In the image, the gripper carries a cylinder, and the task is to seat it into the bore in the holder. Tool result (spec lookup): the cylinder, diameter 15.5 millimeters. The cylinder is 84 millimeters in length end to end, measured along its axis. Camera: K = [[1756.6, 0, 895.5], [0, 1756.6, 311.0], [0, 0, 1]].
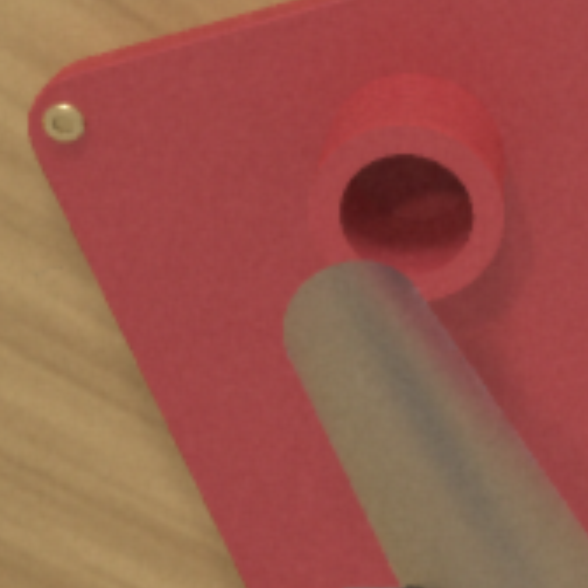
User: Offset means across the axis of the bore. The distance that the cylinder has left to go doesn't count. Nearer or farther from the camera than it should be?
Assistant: farther

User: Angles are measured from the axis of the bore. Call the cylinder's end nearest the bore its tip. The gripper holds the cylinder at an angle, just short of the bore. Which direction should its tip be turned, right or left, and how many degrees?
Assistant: Right, 16 degrees

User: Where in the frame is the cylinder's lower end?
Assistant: [355, 325]

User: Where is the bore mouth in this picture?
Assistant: [406, 215]

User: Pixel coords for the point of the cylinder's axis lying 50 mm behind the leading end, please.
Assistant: [480, 539]

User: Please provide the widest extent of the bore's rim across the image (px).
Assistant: 135 px

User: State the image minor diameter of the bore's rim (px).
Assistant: 120 px

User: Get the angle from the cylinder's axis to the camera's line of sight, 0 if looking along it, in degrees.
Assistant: 26 degrees

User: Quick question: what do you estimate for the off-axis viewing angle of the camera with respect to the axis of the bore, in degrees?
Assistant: 21 degrees

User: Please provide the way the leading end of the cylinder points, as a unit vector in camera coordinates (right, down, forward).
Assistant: [-0.47, -0.37, 0.80]

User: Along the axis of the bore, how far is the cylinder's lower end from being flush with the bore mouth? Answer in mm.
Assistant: 23.7 mm

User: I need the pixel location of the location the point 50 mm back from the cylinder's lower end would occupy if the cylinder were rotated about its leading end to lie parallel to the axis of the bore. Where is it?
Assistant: [308, 566]

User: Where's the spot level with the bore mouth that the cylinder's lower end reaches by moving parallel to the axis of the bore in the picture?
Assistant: [371, 246]
